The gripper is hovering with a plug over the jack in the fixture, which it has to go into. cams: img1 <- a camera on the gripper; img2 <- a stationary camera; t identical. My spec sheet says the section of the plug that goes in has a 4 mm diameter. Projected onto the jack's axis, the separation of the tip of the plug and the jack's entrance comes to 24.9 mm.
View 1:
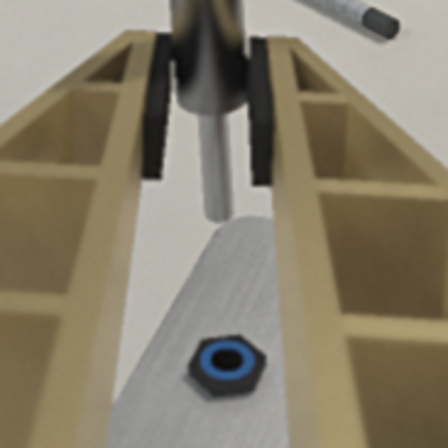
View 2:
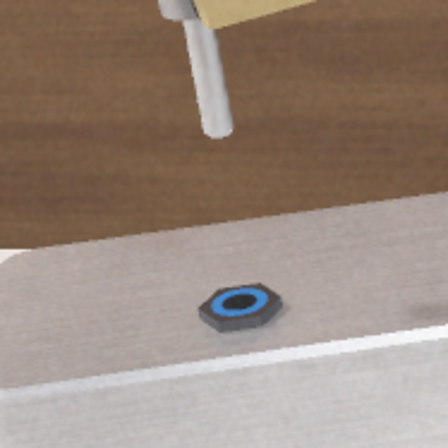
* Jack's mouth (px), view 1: [227, 360]
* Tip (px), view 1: [219, 217]
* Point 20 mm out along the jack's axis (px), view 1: [220, 241]
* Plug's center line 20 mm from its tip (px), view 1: [211, 83]
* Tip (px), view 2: [219, 133]
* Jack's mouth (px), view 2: [239, 302]
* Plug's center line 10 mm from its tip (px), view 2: [207, 63]
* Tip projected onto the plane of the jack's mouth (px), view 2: [249, 298]
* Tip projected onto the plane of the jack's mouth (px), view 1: [228, 367]
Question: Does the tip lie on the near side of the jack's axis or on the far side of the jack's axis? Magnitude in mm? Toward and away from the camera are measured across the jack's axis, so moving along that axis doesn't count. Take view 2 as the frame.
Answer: Far side, 0.5 mm
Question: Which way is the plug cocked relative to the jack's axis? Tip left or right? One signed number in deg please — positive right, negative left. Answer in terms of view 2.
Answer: 0
